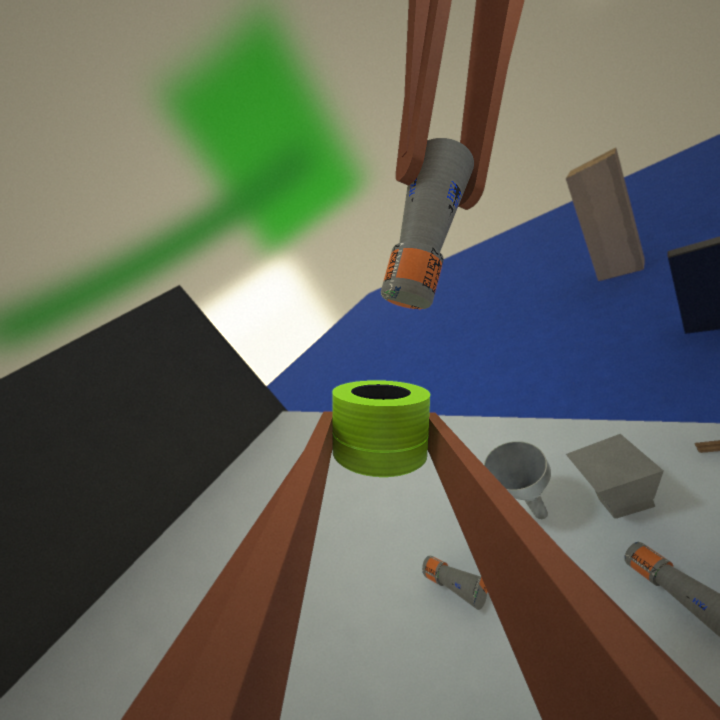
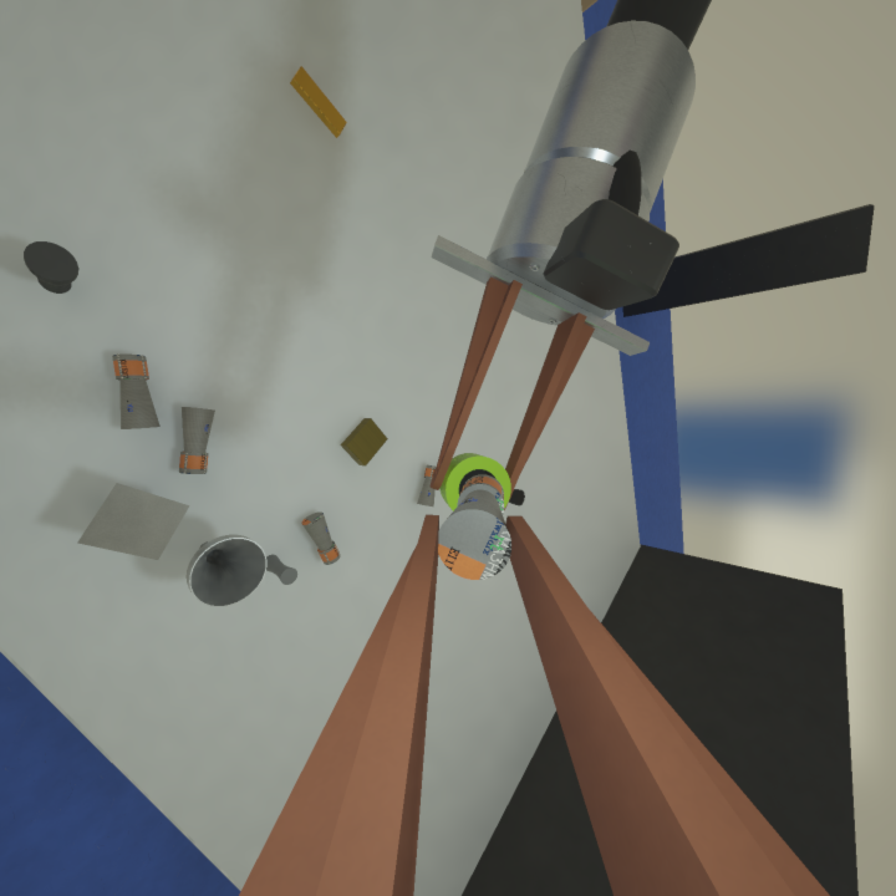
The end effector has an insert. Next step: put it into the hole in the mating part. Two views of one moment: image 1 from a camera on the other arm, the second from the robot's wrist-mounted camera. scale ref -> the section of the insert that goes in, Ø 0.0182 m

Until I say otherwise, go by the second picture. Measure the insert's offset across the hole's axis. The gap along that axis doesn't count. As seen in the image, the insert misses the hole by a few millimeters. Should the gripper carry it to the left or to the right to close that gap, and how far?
To the right, 6.9 mm
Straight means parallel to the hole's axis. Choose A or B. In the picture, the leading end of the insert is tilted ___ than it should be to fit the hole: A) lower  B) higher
B
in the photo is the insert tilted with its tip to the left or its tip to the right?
right
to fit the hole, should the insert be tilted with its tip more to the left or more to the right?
left
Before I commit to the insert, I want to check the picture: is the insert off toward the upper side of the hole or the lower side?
It's off toward the upper side in the picture.
